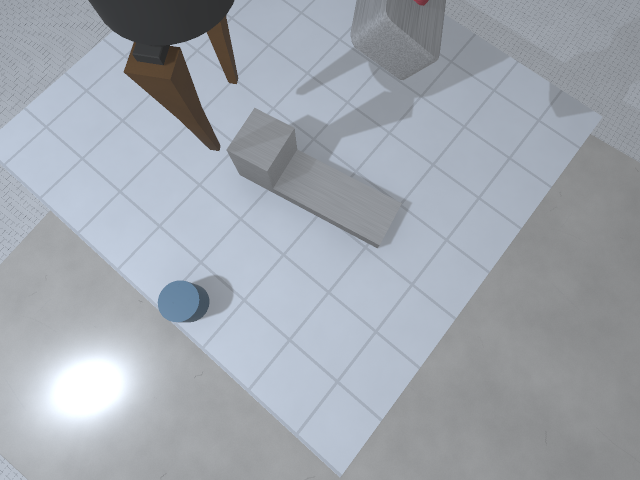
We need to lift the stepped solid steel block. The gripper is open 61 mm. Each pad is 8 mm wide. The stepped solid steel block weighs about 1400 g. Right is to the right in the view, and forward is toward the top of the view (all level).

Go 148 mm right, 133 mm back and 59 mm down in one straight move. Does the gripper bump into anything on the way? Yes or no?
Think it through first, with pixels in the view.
Path of the gripper's tip: [224, 114] to [390, 277]
Height above the table: 65 mm to 6 mm
After 39 mm, a finger hits the stepped solid steel block at [262, 111].
Answer: Yes
